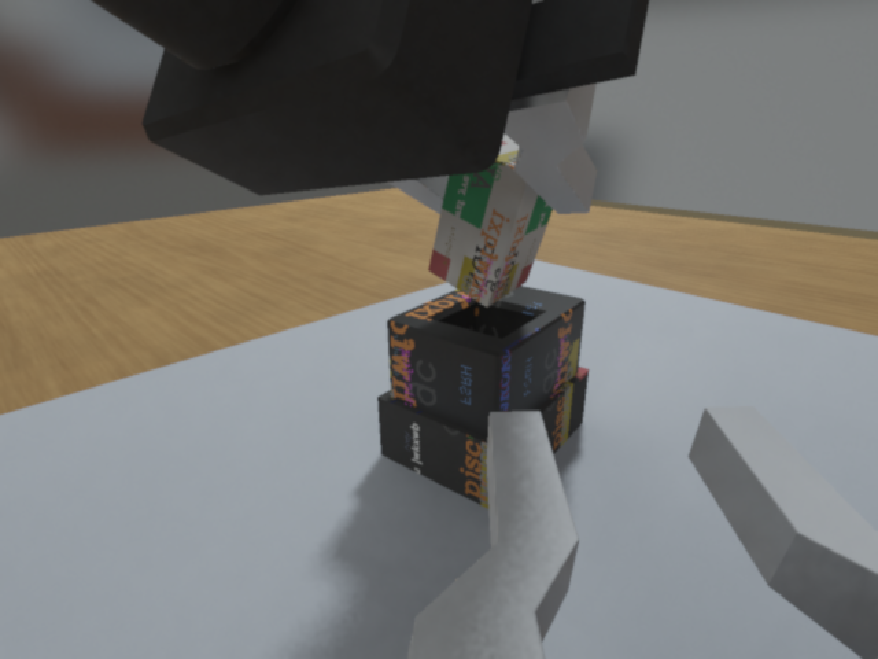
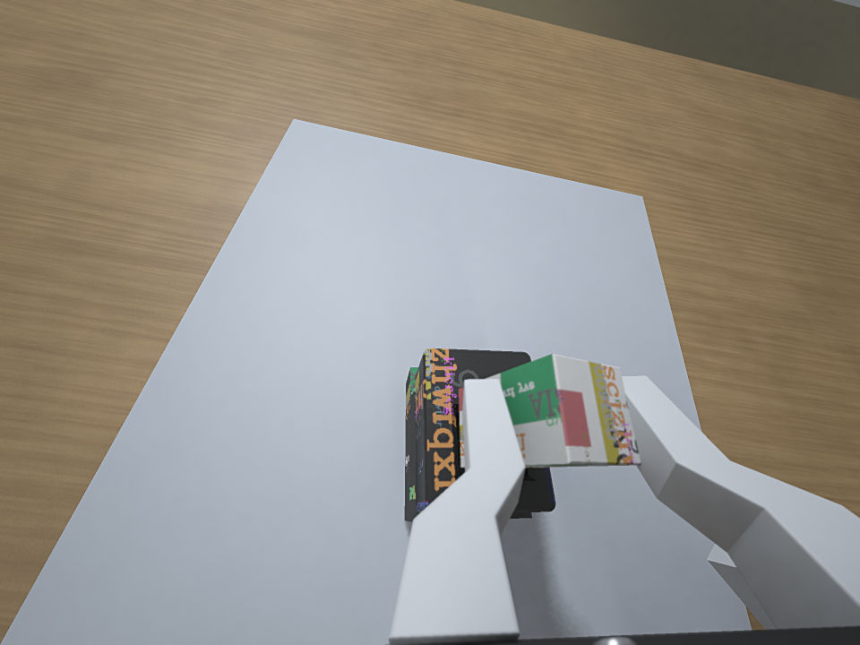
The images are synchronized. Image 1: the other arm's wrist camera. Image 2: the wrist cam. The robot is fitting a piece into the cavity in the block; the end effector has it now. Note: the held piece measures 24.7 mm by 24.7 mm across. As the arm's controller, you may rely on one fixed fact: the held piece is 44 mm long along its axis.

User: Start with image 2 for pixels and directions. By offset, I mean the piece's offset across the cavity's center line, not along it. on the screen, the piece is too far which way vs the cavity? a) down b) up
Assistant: b
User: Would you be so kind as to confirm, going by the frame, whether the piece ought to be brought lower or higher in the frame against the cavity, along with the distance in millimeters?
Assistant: Lower, 0.7 mm
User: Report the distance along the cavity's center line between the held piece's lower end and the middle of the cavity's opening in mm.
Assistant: 12.1 mm
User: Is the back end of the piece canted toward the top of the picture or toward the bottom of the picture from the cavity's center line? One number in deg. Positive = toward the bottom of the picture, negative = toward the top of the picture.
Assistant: +4
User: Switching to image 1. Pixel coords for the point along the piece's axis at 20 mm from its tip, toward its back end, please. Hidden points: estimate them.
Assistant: (493, 224)
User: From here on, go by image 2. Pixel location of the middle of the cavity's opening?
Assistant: (492, 437)
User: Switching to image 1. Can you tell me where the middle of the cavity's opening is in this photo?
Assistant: (487, 314)
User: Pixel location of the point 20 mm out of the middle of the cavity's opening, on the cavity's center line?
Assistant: (488, 257)
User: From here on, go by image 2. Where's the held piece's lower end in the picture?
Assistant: (489, 428)
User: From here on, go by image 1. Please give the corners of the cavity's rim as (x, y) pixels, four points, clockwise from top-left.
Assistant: (433, 317), (476, 296), (539, 311), (499, 335)
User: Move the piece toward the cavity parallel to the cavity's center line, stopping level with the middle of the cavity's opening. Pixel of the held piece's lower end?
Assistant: (477, 310)
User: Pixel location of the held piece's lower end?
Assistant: (478, 277)
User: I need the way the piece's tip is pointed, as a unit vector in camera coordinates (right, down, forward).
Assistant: [-0.20, 0.77, 0.61]
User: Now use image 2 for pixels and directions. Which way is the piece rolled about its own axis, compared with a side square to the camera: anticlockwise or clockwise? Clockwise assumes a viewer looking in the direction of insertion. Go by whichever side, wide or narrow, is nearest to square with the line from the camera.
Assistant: Clockwise
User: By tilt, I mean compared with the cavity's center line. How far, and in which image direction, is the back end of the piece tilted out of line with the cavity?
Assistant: 19° to the right
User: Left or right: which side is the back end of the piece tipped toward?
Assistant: Right
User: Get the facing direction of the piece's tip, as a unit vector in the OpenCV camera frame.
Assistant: [-0.46, 0.35, 0.81]
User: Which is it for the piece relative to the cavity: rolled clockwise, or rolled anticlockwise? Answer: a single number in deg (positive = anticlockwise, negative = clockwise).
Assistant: 0
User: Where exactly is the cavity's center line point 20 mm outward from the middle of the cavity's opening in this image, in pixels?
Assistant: (510, 426)
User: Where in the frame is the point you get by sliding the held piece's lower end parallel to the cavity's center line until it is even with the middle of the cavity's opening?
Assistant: (479, 435)
